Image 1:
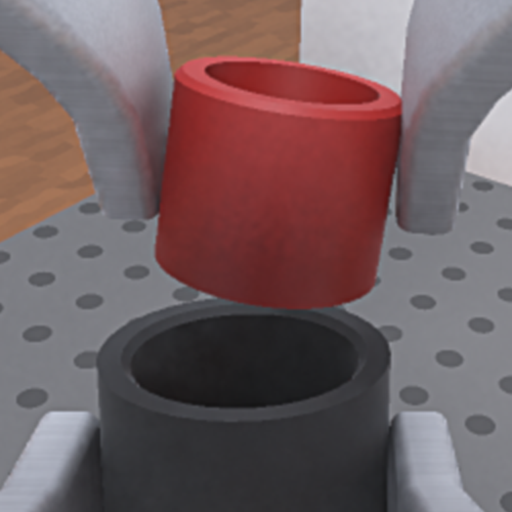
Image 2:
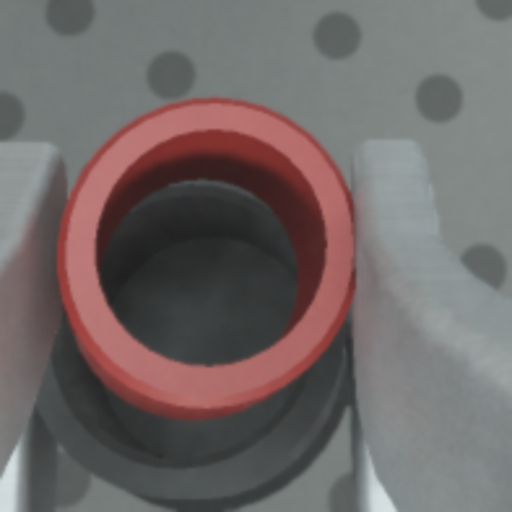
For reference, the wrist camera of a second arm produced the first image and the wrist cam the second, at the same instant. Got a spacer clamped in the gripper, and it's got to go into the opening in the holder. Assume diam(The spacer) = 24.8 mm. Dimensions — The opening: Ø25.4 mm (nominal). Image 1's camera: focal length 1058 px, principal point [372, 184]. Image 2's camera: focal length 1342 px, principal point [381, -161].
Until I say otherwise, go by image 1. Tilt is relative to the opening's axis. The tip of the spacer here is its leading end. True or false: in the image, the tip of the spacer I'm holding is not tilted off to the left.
False
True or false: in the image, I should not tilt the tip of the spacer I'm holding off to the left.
True
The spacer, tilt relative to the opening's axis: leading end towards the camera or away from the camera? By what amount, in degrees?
away, 1°
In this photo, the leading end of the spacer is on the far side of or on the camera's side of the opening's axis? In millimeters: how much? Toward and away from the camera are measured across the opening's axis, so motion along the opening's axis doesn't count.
far side, 2 mm
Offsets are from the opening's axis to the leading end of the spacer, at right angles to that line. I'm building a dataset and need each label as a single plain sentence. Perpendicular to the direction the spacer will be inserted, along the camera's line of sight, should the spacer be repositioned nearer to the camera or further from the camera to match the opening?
It should be repositioned nearer to the camera.
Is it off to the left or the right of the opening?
right
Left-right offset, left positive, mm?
-2 mm
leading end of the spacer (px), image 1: [266, 262]
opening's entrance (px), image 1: [245, 350]
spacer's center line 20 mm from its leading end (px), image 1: [292, 88]
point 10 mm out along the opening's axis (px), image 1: [245, 266]
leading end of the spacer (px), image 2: [199, 279]
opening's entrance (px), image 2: [186, 320]
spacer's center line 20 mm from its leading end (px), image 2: [212, 245]
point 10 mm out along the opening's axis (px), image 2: [175, 307]
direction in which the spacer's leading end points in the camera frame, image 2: [-0.17, 0.43, 0.89]
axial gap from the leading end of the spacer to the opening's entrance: 10 mm
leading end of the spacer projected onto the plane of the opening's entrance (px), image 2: [208, 293]
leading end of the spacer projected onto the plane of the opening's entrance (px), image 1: [267, 341]
